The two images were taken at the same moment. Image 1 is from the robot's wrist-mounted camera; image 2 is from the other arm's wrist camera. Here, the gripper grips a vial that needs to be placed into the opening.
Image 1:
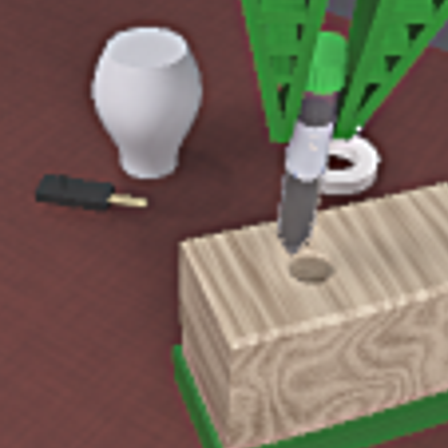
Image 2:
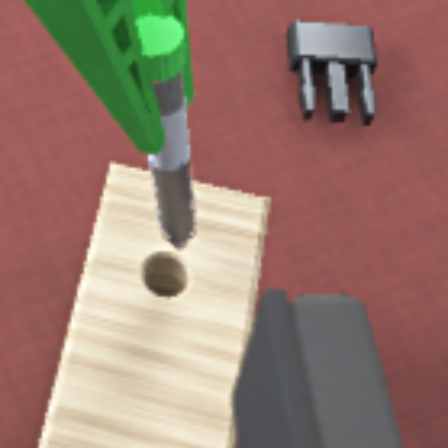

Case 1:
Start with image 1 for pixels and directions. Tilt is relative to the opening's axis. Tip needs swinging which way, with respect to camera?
Toward the camera.
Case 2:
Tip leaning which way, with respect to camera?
Away from the camera.
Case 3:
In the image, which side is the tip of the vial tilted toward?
Left
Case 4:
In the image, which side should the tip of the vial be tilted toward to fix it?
Right
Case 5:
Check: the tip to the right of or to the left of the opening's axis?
Left
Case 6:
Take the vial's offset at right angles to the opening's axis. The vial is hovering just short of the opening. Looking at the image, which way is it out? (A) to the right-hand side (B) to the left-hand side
B
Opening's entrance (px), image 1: (310, 266)
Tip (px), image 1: (291, 251)
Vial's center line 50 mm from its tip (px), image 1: (313, 117)
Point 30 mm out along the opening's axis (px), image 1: (321, 174)
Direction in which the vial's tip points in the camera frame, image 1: [-0.02, 0.69, 0.72]
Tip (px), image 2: (180, 246)
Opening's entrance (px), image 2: (166, 274)
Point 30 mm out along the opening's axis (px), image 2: (183, 209)
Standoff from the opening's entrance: 5 mm
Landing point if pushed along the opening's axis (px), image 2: (177, 257)
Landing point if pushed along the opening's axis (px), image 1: (289, 266)
